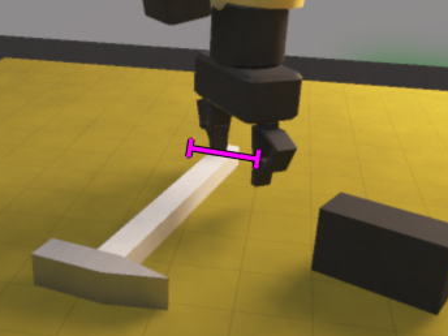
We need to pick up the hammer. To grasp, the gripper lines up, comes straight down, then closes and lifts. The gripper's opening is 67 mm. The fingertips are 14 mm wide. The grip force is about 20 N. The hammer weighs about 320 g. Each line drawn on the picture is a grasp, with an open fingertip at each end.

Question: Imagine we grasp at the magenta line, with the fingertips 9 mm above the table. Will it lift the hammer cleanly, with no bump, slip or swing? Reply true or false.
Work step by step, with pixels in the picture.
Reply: Open fingertips: (189, 147) and (257, 159)
Way in: clear.
The fingers overlap it by 8 mm from their tips.
Width at the pads: 19 mm
Once gripped, the pads press on it head-on.
Weight: about 320 g
Center of mass: (107, 260), 225 mm horizontally from the middle of where it's gripped
That's more twist than the pads can resist.
Answer: false
